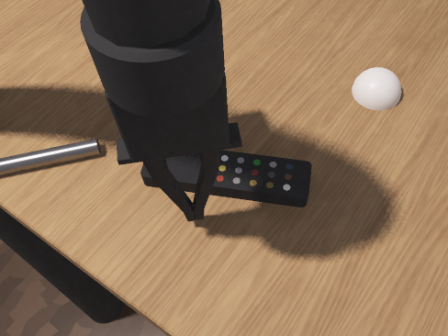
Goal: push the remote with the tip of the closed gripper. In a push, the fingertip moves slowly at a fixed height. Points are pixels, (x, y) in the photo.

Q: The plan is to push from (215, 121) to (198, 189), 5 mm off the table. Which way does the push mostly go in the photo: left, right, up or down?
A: down

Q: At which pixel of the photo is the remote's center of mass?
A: (226, 173)

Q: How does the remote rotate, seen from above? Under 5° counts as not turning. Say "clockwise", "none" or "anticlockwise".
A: anticlockwise
